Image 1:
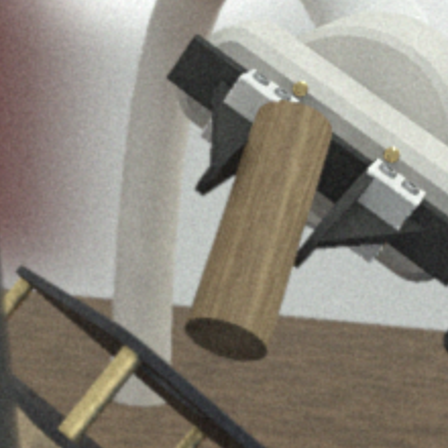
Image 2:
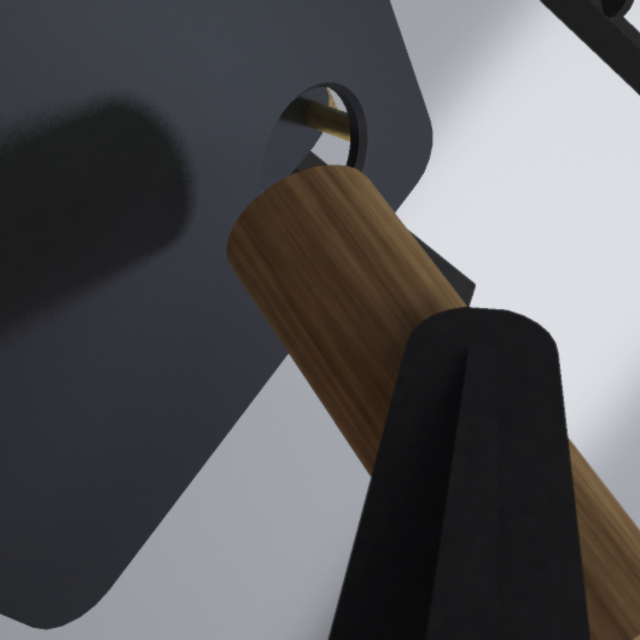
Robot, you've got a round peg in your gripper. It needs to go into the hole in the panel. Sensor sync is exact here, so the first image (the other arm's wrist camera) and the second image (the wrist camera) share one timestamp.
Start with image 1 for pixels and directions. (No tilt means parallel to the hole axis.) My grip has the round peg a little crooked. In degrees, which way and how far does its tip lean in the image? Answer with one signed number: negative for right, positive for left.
-18°
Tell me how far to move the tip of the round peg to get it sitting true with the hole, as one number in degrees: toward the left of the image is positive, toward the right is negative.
18°
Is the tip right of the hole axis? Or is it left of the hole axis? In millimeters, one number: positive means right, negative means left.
4.2
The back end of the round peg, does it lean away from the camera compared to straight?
Yes
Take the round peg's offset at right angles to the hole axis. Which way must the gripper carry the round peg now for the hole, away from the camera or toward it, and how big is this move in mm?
Toward the camera, 21.4 mm.
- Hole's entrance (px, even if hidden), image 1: (173,376)
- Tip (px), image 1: (225,339)
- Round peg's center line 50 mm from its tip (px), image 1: (277,175)
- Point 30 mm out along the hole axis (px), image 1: (253,275)
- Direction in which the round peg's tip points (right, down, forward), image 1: [-0.36, 0.79, -0.50]
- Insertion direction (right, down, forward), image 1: [-0.64, 0.76, -0.13]
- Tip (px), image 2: (303,225)
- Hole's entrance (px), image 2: (317,160)
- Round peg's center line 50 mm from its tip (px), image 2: (522,531)
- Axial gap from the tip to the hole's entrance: 16.3 mm
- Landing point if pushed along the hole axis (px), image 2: (210,187)
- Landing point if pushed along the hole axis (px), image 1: (184,391)
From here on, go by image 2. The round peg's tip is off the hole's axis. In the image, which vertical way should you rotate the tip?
Down
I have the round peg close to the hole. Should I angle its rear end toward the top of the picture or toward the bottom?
Top
